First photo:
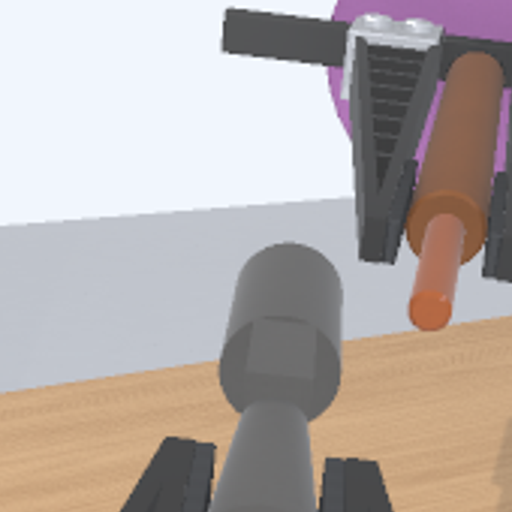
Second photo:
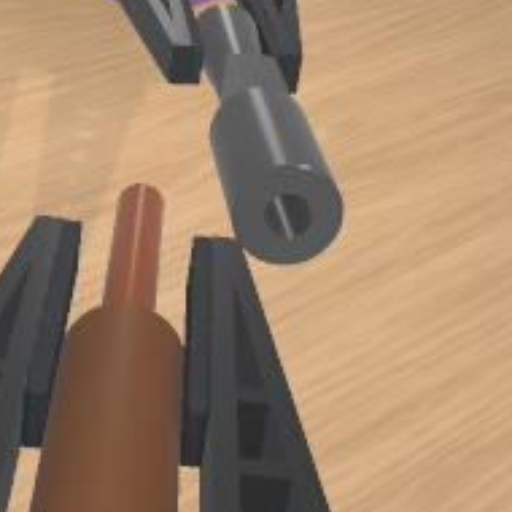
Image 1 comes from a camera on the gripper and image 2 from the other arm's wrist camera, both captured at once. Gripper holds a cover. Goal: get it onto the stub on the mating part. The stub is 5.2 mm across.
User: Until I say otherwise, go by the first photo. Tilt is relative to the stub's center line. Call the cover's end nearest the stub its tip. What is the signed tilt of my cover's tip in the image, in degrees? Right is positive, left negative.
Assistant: -6°
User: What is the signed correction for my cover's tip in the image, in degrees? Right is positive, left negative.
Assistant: 6°
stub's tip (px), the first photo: x=429, y=312
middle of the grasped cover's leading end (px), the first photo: x=288, y=293
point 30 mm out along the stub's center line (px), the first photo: x=409, y=413
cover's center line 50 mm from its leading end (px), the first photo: x=267, y=480
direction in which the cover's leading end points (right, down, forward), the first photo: [0.09, -0.39, 0.92]
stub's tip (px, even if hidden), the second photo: x=141, y=202
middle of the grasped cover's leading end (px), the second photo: x=288, y=216
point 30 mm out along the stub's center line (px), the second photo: x=152, y=109
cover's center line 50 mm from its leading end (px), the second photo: x=235, y=67
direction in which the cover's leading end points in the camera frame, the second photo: [0.05, 0.43, -0.90]
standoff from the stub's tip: 1 mm
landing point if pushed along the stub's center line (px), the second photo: x=288, y=219
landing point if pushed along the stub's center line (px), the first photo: x=289, y=291
